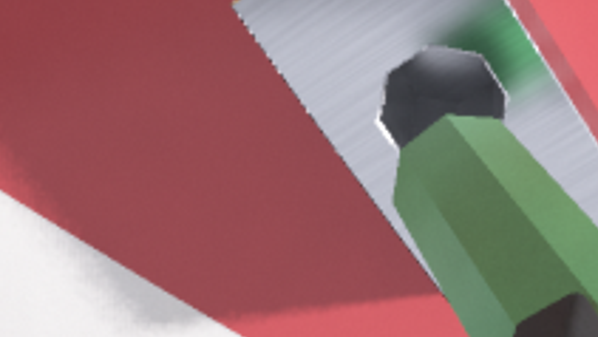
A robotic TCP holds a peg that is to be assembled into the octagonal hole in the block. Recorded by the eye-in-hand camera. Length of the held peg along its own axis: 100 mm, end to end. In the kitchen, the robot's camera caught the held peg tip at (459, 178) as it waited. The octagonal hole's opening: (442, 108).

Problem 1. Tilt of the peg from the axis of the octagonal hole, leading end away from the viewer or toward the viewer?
toward

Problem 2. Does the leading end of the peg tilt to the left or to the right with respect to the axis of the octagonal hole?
left
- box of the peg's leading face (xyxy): [395, 117, 521, 236]
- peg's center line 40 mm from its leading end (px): (535, 282)
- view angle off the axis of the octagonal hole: 17°
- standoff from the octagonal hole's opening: 35.0 mm
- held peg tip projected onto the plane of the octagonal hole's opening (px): (462, 118)
